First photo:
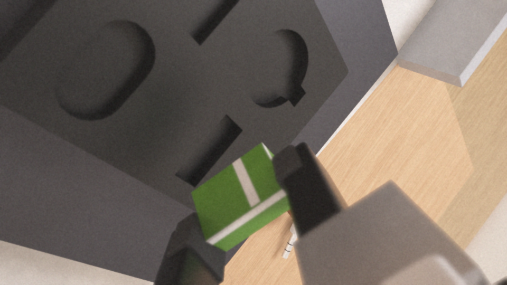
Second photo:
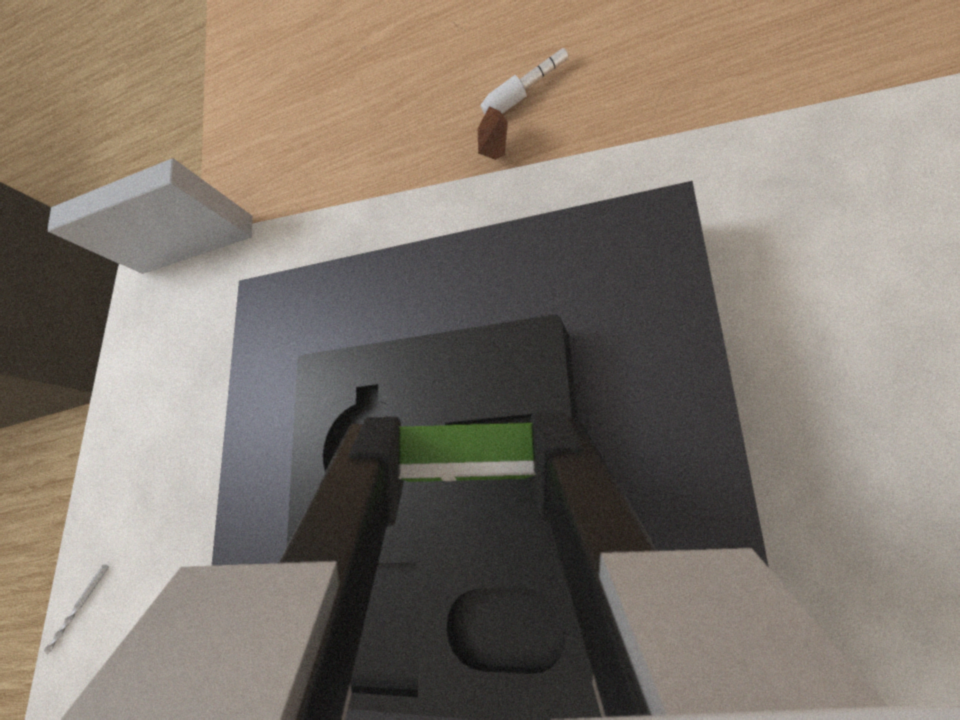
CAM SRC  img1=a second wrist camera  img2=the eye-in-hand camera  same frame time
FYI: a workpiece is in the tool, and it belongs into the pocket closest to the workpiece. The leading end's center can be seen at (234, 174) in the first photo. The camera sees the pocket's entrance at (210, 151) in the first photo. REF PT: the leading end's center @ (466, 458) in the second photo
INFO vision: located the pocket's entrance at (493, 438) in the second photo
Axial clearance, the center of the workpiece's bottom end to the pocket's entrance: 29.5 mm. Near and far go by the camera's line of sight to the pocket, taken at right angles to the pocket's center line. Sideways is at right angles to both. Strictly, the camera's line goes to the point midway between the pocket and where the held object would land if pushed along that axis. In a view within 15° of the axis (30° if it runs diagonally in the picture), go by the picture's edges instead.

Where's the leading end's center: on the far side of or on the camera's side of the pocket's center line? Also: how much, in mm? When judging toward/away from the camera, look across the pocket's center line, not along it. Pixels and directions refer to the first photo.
camera's side, 9.3 mm
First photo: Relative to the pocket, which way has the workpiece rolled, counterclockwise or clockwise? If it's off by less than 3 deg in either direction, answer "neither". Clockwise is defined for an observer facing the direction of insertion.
neither
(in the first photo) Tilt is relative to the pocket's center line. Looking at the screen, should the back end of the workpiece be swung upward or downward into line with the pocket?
upward
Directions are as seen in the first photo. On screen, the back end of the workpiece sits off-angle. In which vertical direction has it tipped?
Down
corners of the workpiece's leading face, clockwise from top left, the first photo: (192, 191), (260, 143), (274, 157), (210, 202)
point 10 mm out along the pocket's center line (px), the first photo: (221, 161)
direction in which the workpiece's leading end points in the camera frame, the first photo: [-0.34, -0.65, 0.68]
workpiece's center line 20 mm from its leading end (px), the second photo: (466, 451)
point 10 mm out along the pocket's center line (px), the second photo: (484, 435)
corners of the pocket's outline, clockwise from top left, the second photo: (444, 422), (542, 412), (545, 456), (446, 463)
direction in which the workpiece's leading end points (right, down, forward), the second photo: [-0.01, 0.27, 0.96]
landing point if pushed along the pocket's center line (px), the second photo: (494, 465)
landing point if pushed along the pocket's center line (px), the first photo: (198, 142)
